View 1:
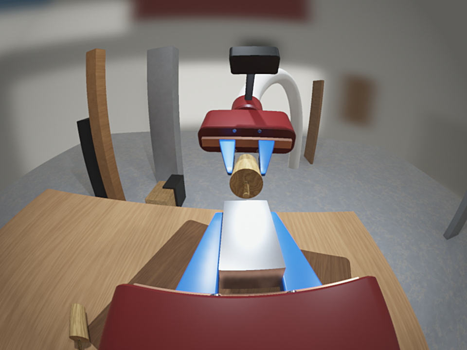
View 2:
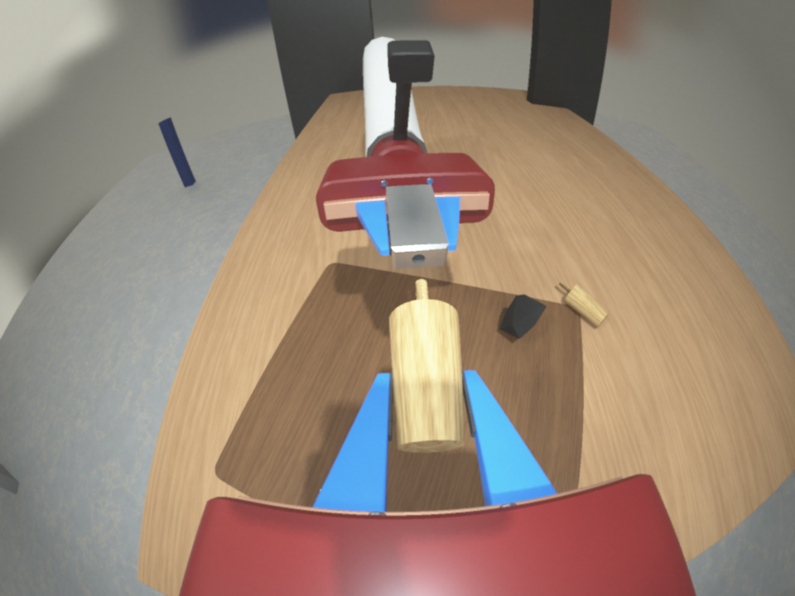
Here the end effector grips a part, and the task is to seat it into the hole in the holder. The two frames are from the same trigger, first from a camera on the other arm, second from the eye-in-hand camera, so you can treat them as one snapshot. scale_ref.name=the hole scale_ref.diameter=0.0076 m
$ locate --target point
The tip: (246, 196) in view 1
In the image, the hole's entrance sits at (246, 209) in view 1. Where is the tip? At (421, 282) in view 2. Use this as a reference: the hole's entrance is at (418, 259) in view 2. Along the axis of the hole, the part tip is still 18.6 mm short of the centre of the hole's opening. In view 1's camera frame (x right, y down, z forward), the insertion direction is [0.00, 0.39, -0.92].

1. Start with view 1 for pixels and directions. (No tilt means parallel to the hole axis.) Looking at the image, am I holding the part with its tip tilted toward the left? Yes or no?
Yes
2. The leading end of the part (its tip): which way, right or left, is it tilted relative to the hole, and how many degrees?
Left, 4°
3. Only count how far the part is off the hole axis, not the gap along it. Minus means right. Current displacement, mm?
-0.9 mm
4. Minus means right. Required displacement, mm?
0.9 mm
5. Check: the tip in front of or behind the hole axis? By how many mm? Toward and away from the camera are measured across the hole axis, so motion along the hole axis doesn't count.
0.9 mm in front
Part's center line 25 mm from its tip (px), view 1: (246, 183)
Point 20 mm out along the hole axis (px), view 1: (245, 196)
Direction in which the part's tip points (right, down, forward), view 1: [-0.07, 0.39, -0.92]
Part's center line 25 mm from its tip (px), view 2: (423, 322)
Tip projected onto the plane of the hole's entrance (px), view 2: (417, 257)
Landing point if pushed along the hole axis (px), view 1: (247, 208)
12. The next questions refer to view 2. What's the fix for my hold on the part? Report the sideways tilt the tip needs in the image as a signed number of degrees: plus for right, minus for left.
-4°
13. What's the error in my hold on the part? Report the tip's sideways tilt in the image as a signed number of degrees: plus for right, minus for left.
4°
